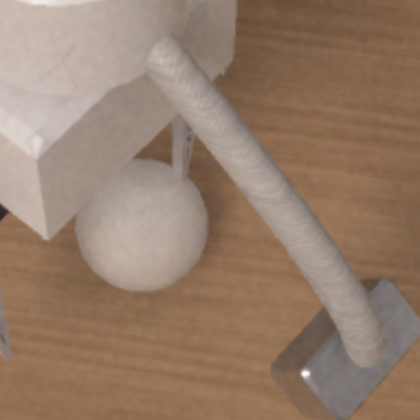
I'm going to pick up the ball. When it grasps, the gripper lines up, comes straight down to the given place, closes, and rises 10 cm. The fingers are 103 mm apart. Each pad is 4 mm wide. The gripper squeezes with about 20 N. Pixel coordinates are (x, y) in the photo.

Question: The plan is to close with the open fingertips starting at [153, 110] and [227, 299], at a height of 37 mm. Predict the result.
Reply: It slips out as the fingers close.
